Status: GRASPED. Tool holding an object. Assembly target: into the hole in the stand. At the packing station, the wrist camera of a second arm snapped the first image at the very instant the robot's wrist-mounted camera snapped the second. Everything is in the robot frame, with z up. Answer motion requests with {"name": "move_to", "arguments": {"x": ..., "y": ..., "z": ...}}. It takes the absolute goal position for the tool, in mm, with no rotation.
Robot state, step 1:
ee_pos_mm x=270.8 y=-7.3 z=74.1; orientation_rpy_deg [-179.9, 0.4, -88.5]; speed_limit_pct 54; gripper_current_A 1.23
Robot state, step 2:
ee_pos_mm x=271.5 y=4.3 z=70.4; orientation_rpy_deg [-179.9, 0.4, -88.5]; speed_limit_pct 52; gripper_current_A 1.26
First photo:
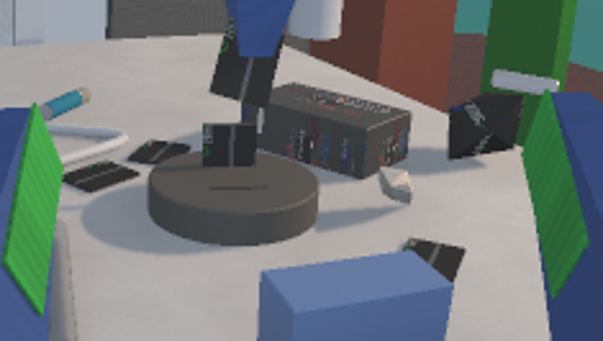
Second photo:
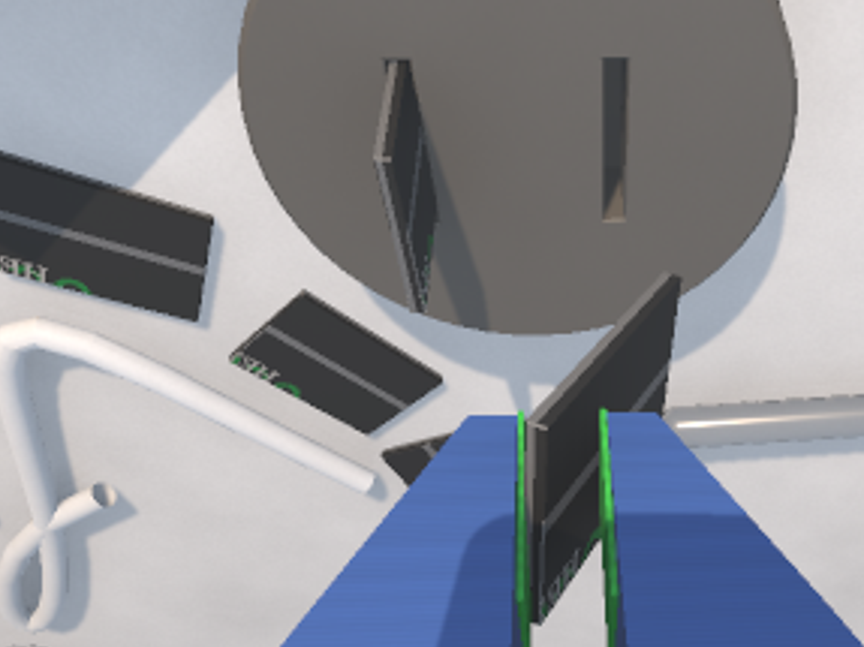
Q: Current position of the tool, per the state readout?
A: x=271.5 y=4.3 z=70.4

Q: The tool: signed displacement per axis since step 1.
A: x=0.7 y=11.6 z=-3.7
